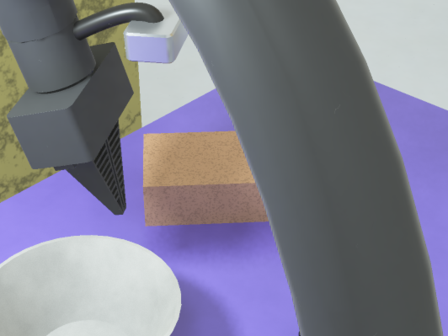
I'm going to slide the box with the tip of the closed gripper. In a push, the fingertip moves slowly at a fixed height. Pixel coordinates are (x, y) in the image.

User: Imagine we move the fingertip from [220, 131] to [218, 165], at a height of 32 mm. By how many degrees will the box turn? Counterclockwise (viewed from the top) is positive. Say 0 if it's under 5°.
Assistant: 0

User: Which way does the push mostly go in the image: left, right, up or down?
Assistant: down
